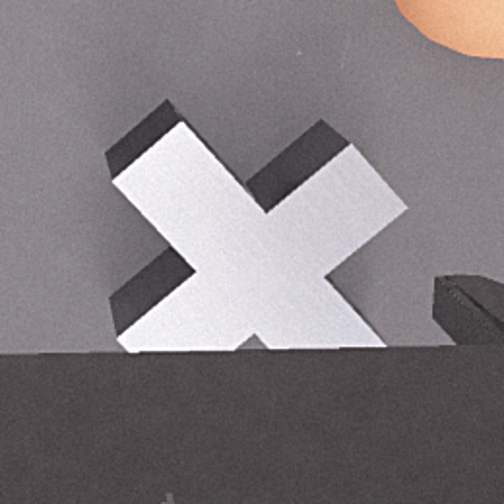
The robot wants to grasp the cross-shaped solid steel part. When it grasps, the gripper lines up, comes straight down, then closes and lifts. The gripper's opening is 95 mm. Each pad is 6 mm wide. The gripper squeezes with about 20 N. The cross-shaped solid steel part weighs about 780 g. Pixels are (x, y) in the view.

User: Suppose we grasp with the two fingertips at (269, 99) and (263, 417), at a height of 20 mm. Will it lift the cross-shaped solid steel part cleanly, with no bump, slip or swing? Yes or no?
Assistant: Yes
